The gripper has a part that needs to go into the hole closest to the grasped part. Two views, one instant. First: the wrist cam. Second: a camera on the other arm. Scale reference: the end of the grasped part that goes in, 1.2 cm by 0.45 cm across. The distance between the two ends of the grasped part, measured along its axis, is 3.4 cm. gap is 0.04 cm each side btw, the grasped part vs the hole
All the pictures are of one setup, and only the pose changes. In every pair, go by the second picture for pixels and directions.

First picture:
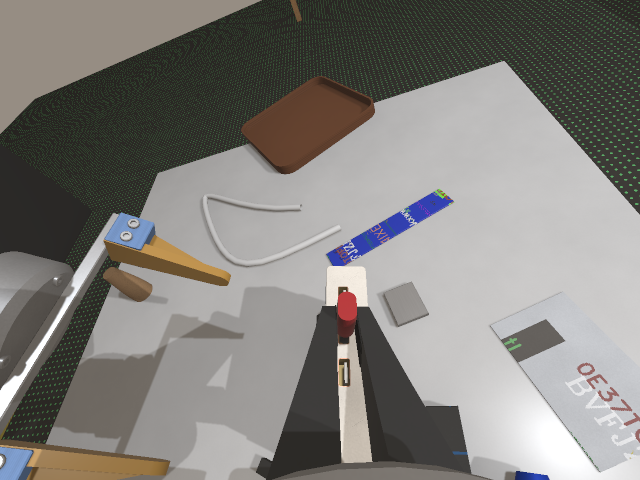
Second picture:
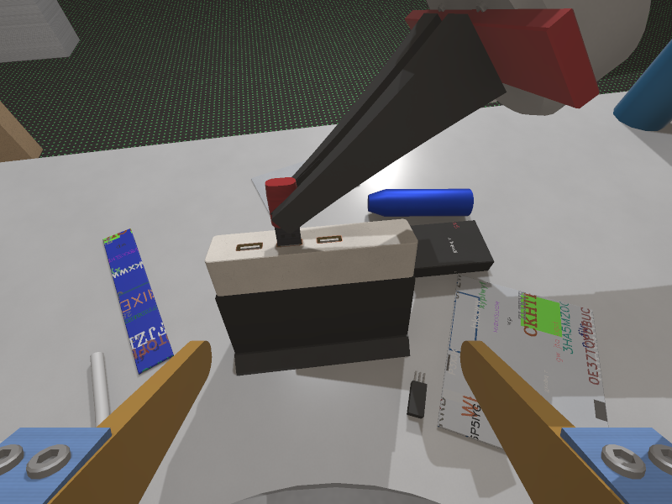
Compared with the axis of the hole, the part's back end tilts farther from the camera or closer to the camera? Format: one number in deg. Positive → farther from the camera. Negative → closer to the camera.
0

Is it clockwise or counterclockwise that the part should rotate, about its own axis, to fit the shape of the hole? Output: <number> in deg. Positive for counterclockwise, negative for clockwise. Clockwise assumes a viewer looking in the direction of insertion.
0

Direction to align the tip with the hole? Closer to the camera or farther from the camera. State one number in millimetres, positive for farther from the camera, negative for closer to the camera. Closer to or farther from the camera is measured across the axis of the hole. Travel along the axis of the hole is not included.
0.0

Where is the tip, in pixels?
(289, 242)

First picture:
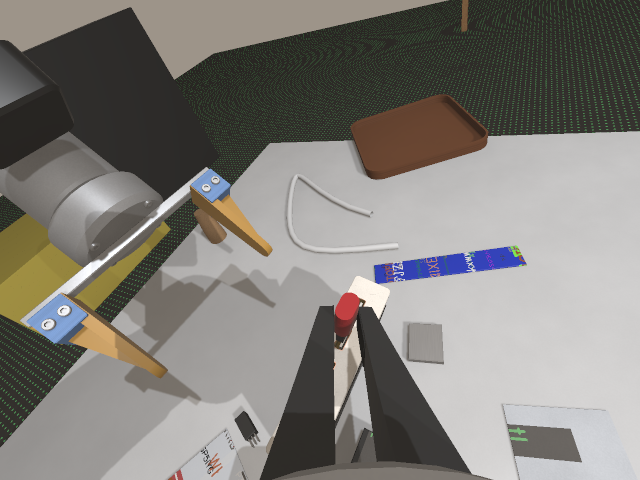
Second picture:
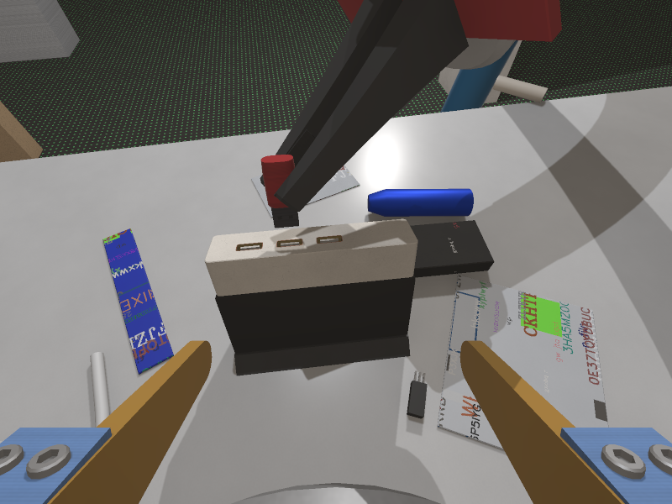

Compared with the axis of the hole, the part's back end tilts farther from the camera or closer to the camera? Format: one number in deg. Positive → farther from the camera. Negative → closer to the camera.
0

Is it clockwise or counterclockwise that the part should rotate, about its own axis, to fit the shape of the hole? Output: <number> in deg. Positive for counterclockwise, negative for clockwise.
0

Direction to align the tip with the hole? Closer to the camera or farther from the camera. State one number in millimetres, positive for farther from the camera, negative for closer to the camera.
-0.1

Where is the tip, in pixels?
(287, 225)

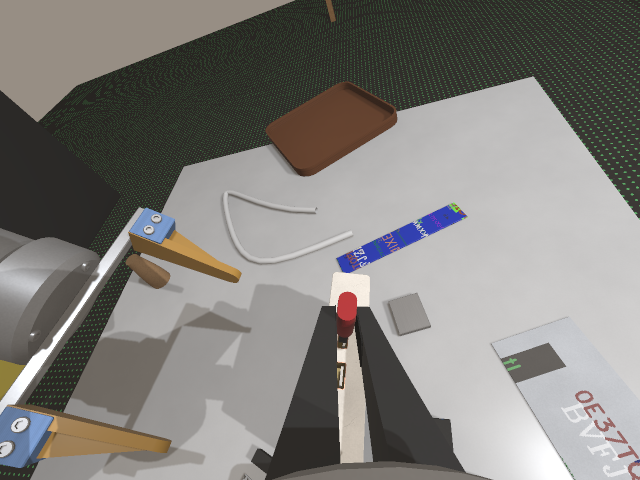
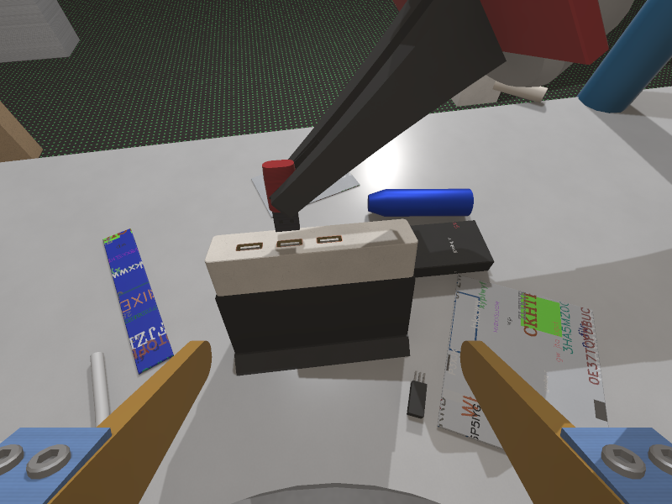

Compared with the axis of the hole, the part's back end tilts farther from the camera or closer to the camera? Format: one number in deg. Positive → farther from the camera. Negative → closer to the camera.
0

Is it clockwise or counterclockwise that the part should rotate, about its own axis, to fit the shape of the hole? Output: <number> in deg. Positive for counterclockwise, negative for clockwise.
0

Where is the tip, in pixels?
(287, 228)

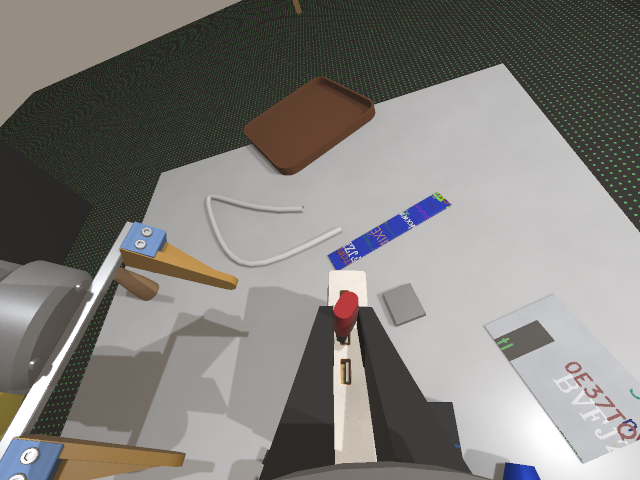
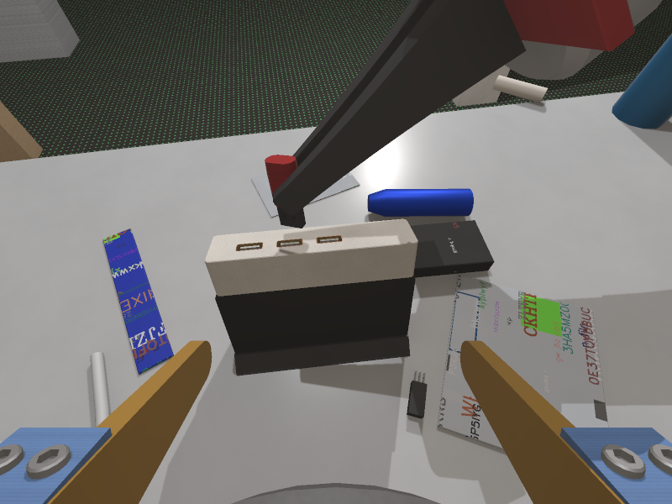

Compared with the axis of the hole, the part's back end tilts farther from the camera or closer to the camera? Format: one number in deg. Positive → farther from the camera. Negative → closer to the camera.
-2

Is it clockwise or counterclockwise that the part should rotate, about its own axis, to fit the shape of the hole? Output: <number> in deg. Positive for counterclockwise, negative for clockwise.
28

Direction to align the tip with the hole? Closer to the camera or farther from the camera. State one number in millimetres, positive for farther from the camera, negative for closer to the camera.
0.9

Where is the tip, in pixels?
(293, 224)

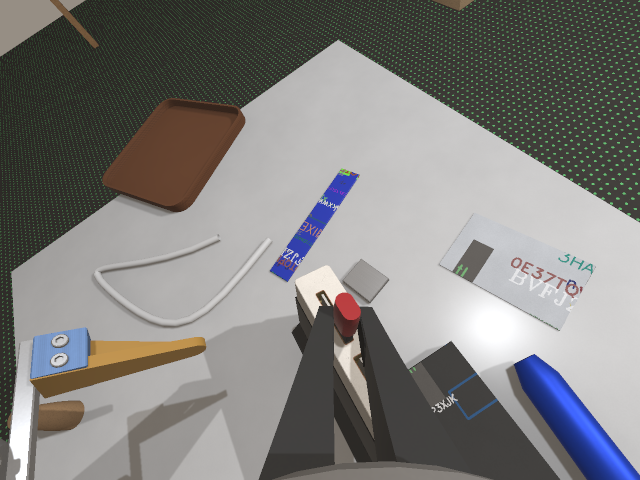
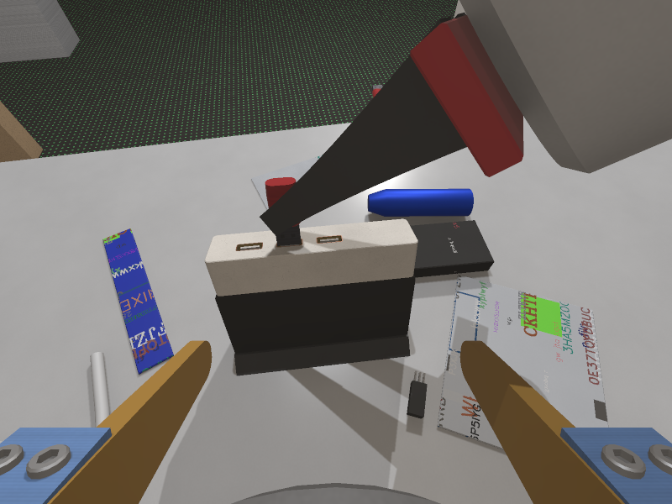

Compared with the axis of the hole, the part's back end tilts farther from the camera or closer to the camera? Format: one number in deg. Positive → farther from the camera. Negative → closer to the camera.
0

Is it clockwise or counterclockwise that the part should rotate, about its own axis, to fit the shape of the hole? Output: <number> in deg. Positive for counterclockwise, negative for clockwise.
0

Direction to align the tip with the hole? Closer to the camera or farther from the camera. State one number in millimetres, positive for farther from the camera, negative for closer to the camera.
0.1

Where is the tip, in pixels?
(289, 242)
